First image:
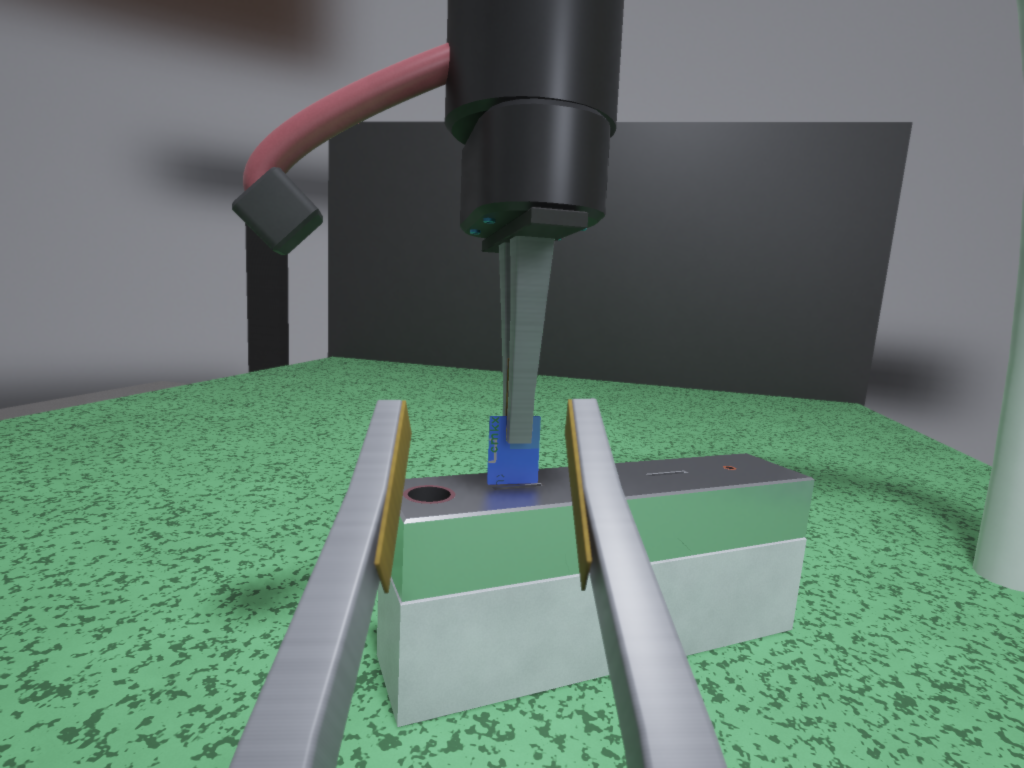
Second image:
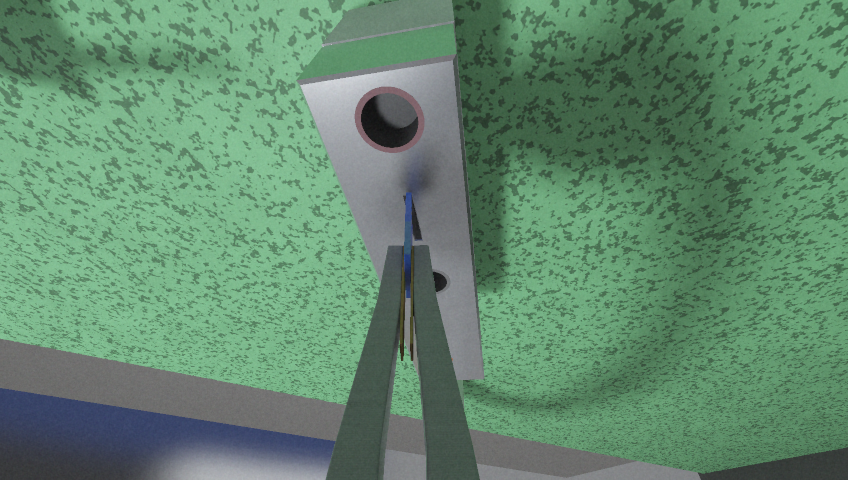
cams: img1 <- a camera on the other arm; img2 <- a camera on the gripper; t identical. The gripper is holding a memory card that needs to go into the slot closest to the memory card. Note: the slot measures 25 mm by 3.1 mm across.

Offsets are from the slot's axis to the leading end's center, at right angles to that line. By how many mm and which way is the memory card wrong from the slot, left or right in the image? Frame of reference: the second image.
1.8 mm left
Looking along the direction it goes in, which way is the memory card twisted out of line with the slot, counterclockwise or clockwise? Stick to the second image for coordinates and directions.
It's twisted 10° clockwise out of line.
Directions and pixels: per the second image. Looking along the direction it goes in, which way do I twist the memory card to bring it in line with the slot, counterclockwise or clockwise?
Twist it 10° counterclockwise.
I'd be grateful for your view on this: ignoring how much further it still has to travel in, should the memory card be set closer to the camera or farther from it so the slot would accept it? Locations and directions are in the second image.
farther
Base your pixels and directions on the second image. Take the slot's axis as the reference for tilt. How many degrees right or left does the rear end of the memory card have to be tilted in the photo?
3° left.
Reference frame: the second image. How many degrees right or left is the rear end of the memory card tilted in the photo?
3° right.
